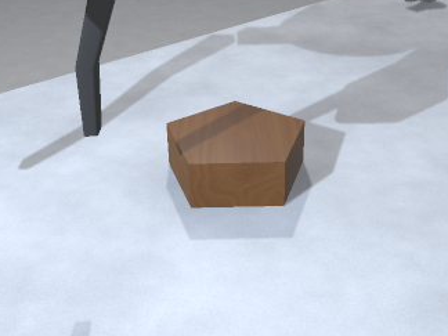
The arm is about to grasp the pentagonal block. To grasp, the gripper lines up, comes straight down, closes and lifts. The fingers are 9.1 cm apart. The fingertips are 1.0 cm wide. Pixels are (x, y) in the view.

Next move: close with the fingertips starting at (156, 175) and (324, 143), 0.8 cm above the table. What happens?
It's held firmly, and lifts cleanly.
